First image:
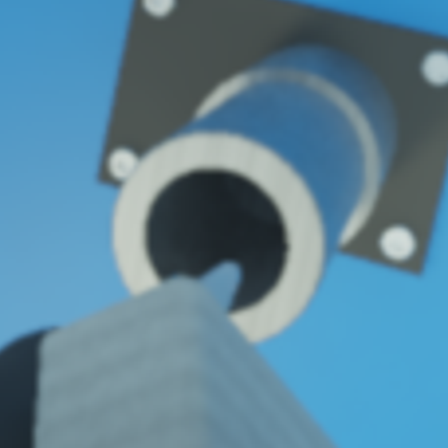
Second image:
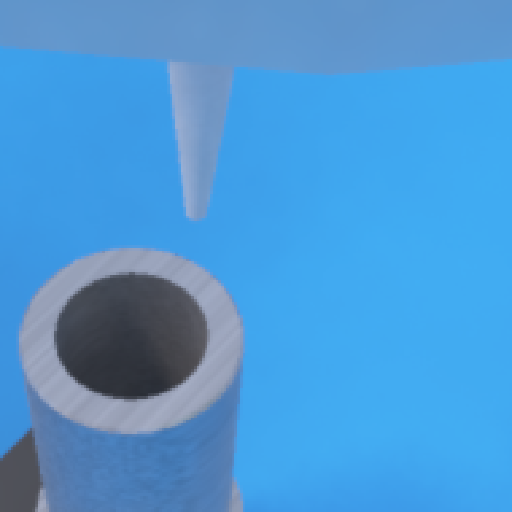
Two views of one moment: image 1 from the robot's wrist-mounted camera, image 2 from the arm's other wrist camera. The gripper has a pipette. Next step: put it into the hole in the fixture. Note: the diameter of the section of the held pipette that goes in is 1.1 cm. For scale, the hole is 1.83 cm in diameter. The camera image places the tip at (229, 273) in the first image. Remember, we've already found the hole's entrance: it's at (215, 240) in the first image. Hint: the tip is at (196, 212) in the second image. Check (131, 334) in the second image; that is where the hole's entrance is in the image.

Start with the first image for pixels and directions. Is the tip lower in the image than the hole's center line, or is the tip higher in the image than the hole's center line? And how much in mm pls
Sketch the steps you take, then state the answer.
Tip at (229, 273), hole at (215, 240)
Gap along the axis ≈ 22.6 mm
Pushed straight in, it lands at (269, 220)
Its miss has a component of 25.0 px toward the top of the picture
Scale that way ≈ 8.16 px/mm
Offset = 25.0 / 8.16 = 3.1 mm
=> 3.1 mm higher
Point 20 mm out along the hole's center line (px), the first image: (173, 289)
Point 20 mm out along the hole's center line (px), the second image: (126, 225)
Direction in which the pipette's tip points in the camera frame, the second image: [0.00, 0.57, 0.82]
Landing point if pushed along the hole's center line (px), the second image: (193, 336)
